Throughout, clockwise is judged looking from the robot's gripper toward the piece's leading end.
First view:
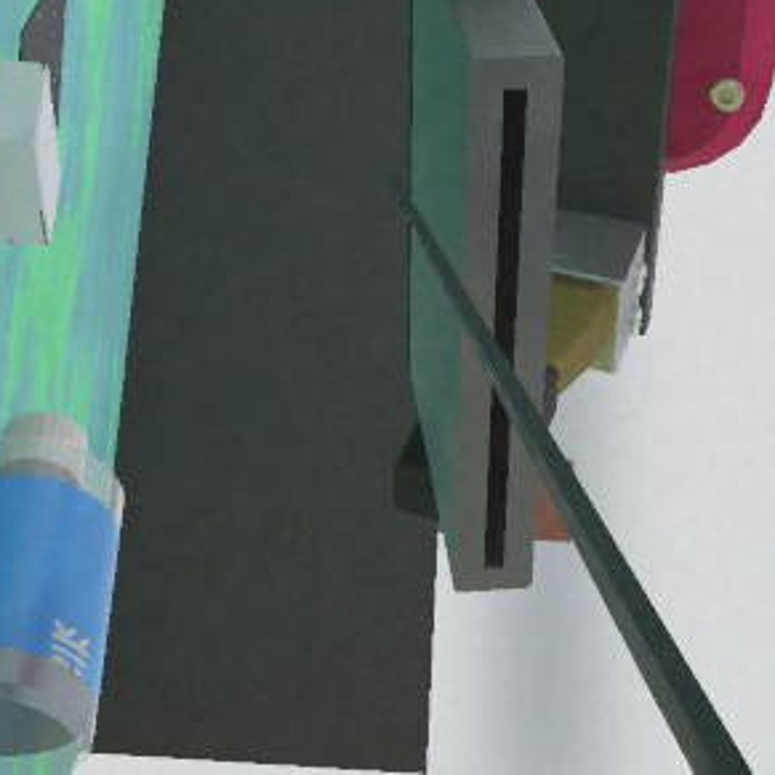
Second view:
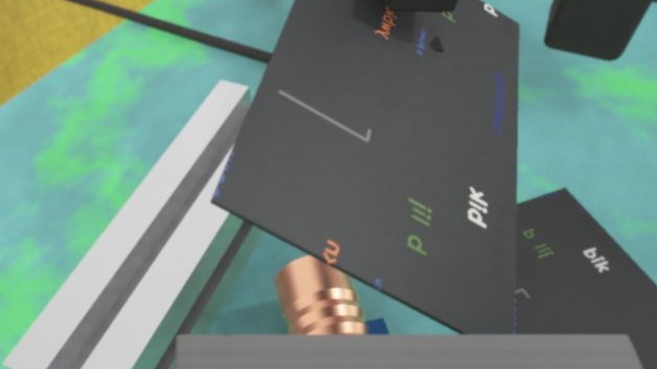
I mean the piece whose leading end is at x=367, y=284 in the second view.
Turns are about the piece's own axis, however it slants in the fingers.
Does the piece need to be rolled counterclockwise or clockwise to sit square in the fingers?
clockwise

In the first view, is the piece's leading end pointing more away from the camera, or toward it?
away

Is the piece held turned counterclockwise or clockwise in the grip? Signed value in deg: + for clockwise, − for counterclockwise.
-27
